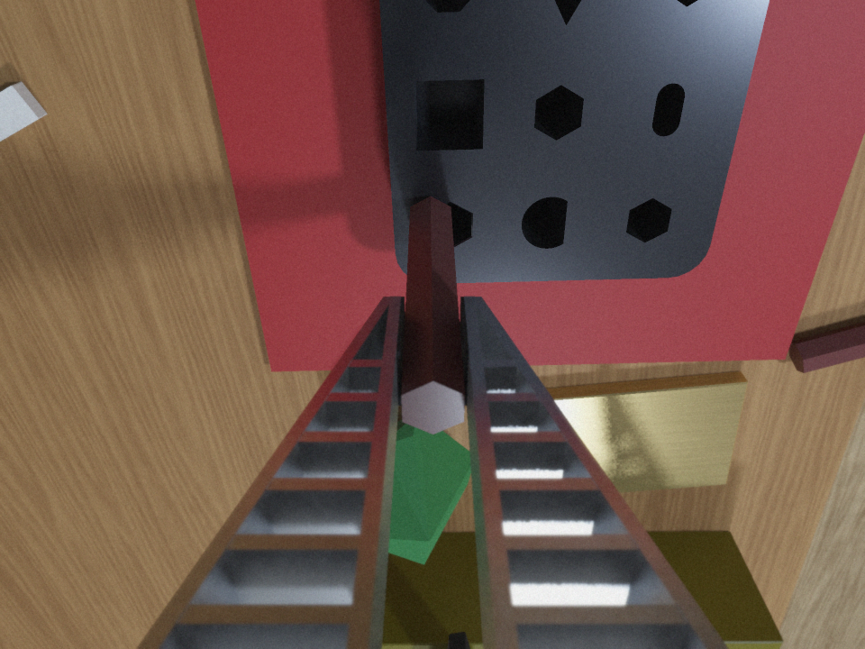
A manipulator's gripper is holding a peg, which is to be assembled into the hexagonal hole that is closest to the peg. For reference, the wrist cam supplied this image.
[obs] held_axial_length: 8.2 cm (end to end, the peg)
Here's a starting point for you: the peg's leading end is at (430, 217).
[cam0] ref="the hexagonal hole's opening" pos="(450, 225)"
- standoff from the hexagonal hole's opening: 0.4 mm
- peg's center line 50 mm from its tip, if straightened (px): (431, 306)
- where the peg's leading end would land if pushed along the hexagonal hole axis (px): (430, 217)
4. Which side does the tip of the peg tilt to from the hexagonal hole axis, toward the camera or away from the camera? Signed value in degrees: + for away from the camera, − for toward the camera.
-2
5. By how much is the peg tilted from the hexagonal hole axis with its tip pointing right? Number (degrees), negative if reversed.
0
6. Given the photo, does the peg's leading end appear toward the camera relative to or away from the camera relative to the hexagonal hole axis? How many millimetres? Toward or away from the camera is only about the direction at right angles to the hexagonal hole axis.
toward, 3.2 mm
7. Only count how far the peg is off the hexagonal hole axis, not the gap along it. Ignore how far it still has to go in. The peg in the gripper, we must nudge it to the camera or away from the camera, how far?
Away from the camera, 3.2 mm.
